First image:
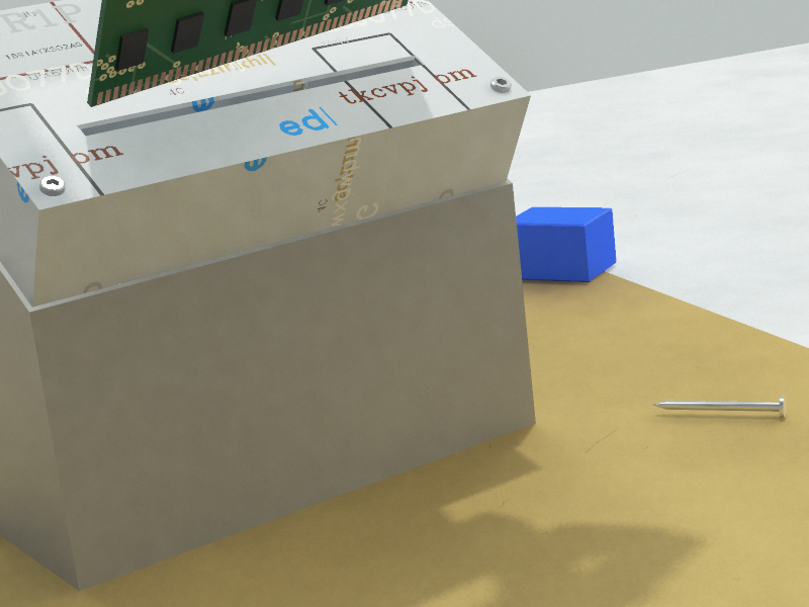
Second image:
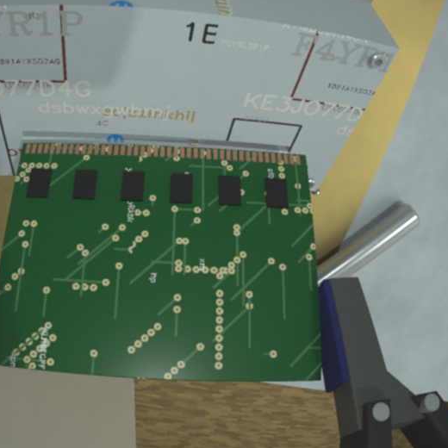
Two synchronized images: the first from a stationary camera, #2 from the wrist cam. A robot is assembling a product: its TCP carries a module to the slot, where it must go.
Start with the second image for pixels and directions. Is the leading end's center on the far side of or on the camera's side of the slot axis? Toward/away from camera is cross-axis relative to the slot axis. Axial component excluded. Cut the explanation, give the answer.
Camera's side

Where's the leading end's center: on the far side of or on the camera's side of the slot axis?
Camera's side

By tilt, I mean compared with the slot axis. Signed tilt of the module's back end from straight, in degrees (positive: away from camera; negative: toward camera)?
+9°

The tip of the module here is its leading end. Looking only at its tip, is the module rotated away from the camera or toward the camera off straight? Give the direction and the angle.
Toward the camera, 9°

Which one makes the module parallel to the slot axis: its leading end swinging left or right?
Left

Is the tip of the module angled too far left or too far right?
Too far right

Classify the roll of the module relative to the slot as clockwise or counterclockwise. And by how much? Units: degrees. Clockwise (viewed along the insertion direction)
Counterclockwise, 5 deg

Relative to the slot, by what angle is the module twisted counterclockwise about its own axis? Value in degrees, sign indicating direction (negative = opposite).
5
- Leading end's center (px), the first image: (256, 51)
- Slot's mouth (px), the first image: (260, 93)
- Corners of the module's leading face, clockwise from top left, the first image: (95, 100), (395, 4), (399, 8), (99, 105)
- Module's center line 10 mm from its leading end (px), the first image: (264, 18)
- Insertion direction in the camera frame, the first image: [-0.19, 0.75, 0.64]
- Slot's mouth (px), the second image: (159, 140)
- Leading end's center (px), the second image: (164, 147)
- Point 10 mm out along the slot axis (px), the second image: (159, 163)
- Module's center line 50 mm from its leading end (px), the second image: (155, 309)
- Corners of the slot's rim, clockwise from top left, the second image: (25, 132), (287, 147), (285, 152), (26, 138)
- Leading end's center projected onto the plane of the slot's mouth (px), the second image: (163, 129)
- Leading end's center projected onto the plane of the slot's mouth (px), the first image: (251, 79)

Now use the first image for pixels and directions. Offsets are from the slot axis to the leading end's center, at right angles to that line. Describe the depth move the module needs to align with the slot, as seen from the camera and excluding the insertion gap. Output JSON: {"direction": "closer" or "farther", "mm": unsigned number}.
{"direction": "closer", "mm": 5}

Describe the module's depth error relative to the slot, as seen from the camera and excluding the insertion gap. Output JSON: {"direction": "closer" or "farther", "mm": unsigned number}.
{"direction": "farther", "mm": 5}
